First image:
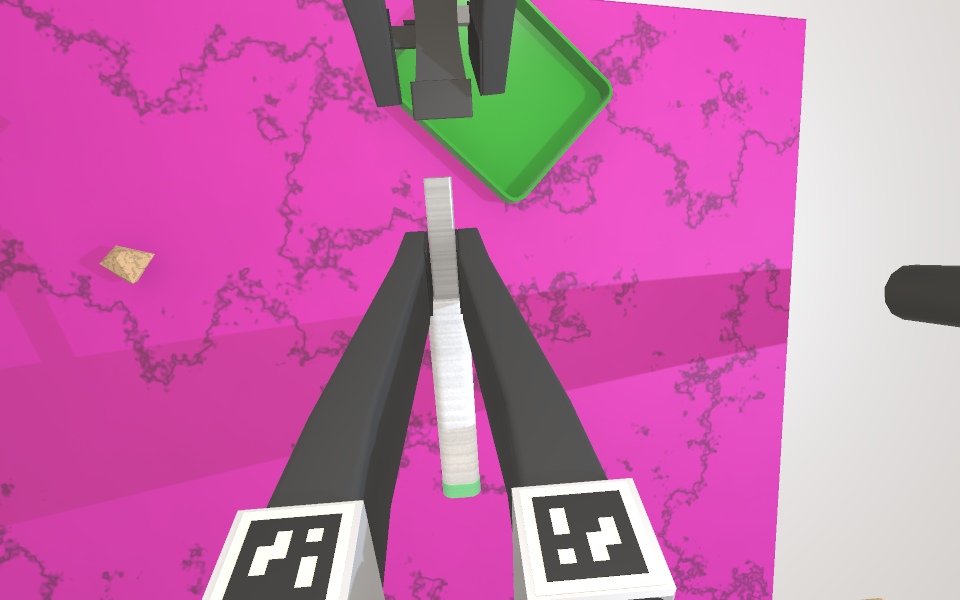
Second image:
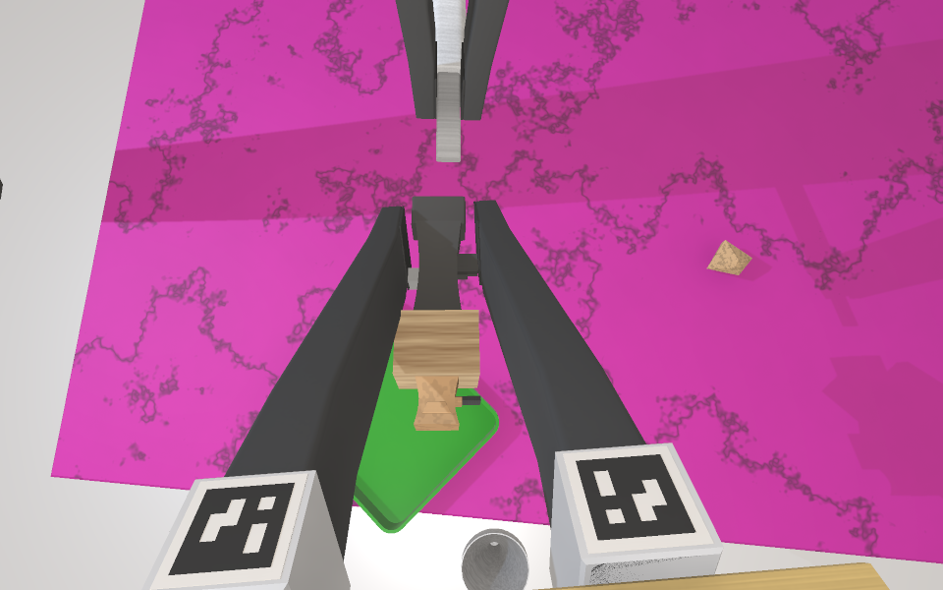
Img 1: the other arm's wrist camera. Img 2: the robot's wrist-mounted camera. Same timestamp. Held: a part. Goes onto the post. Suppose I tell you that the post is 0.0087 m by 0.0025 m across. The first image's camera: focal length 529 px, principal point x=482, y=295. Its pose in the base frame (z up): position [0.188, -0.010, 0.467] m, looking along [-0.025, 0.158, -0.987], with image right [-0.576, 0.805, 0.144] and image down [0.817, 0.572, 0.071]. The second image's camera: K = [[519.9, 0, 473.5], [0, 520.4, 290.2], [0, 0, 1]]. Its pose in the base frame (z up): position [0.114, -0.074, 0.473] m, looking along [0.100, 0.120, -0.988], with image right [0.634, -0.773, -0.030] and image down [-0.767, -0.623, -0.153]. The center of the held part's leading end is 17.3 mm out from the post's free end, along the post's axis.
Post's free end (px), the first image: x=437, y=177
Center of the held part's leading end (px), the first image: x=443, y=118
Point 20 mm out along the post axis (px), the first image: x=432, y=109
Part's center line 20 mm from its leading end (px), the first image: x=437, y=46
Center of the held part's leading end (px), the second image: x=439, y=205
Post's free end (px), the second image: x=448, y=159
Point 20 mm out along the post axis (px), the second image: x=448, y=208
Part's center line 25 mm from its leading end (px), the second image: x=438, y=271
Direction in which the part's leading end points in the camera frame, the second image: [-0.02, -0.92, 0.40]
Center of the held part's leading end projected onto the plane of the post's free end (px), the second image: x=439, y=163
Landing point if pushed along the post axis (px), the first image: x=447, y=176
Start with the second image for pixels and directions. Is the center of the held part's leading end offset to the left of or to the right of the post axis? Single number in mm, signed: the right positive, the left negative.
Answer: -3.1
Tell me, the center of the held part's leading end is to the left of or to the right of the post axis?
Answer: Left
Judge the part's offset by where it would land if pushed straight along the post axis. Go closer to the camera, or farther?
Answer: Closer.
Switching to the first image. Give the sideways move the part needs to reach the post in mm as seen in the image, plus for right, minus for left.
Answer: -3.1 mm
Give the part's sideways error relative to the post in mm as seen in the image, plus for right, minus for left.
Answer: +3.1 mm
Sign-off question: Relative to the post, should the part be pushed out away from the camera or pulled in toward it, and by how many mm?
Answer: In toward the camera, 2.1 mm
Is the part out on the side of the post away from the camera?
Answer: Yes
